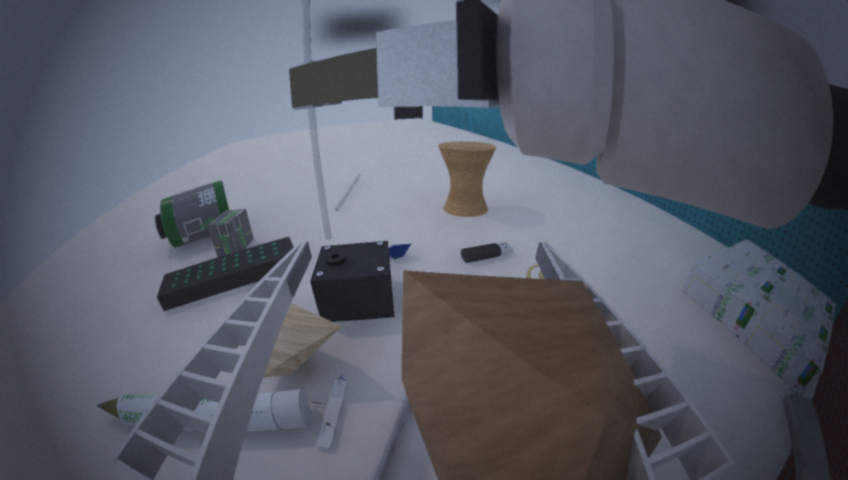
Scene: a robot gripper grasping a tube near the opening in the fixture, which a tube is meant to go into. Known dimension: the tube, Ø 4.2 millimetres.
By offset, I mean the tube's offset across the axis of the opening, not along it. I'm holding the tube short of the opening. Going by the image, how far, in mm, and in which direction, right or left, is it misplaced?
1.9 mm, left
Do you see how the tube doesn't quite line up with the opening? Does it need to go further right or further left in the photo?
It needs to go further right.
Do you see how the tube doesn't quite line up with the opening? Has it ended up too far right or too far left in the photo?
It's ended up too far left.
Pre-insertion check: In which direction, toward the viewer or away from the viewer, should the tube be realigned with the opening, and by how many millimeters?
Toward the viewer, 2.5 mm
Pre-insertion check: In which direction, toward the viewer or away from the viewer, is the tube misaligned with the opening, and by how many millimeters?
Away from the viewer, 2.5 mm
